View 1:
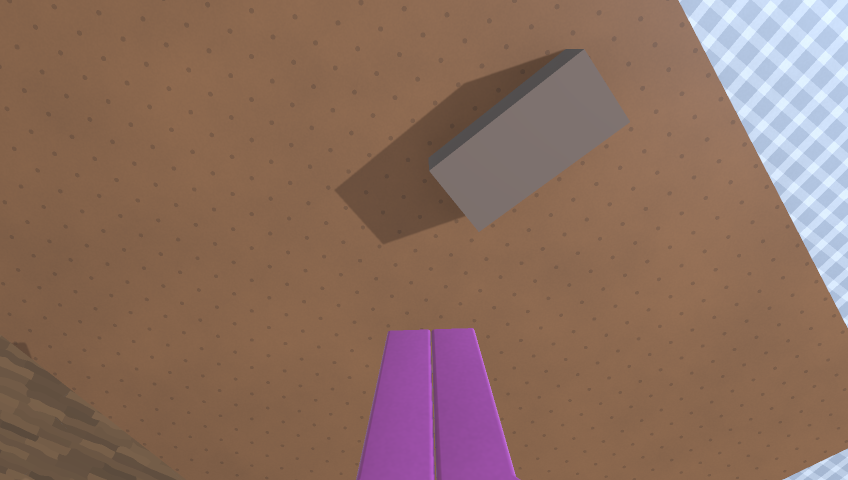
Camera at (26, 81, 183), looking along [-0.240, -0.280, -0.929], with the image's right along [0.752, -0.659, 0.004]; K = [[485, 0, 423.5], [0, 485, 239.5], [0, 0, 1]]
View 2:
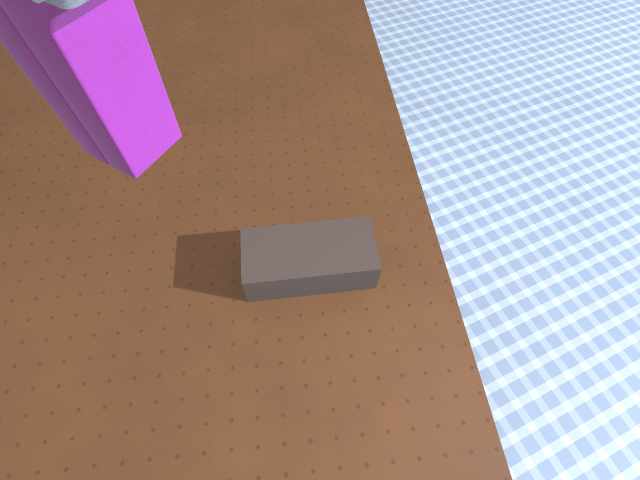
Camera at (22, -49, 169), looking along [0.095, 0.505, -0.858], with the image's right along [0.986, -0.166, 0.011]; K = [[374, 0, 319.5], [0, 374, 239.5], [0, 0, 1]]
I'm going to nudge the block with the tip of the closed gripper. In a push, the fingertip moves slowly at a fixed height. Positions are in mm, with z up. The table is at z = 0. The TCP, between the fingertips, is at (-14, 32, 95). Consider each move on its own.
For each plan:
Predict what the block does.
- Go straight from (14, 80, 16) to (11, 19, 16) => It slides, and turns counterclockwise by about 55° (seen from above).
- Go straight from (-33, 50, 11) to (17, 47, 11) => It slides, and turns clockwise by about 20° (seen from above).
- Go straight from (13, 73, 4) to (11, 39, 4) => It slides, and turns counterclockwise by about 30° (seen from above).
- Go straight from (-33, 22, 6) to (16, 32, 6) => It slides along with almost no turn.
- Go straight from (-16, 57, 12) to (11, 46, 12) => It slides along with almost no turn.
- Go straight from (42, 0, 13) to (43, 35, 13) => It slides, and turns counterclockwise by about 40° (seen from above).
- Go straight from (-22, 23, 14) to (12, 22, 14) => It slides, and turns counterclockwise by about 15° (seen from above).
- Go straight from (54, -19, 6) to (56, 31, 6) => It slides, and turns counterclockwise by about 30° (seen from above).
